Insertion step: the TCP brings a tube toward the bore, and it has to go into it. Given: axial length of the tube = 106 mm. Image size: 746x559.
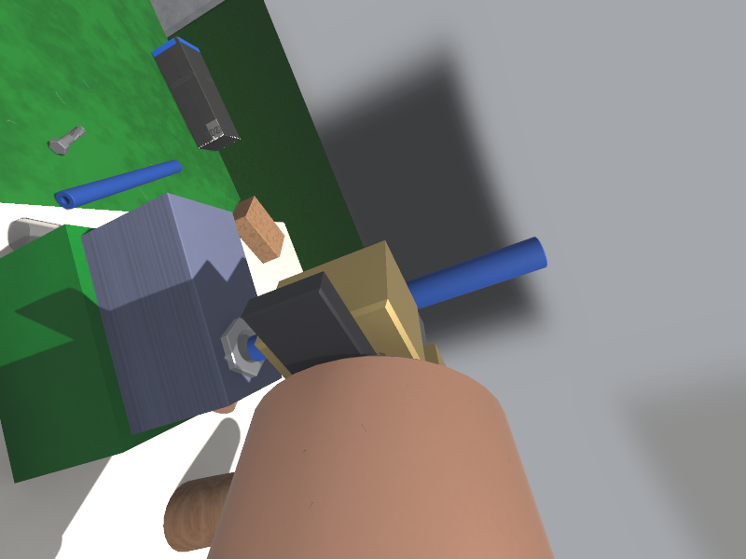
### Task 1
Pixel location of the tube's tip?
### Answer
[255, 348]

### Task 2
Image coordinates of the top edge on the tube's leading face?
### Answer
[251, 335]

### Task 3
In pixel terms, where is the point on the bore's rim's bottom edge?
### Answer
[252, 359]

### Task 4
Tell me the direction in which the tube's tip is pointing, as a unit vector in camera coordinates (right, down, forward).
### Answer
[-0.91, 0.33, 0.24]

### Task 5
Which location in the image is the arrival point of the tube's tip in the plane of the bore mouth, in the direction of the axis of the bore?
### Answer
[251, 349]

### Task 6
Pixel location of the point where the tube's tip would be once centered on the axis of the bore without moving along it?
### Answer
[253, 344]

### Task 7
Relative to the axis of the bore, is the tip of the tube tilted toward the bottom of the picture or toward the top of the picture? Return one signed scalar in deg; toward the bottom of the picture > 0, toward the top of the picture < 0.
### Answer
0

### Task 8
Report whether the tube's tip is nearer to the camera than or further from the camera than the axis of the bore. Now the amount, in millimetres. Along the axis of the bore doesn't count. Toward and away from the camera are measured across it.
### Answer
Further, 0.8 mm

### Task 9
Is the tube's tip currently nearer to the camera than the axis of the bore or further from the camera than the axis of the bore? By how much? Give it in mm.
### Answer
Further, 0.8 mm

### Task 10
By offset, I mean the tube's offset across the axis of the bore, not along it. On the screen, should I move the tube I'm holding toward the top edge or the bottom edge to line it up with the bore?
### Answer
top

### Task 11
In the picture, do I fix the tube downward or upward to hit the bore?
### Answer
Fix it upward in the picture.
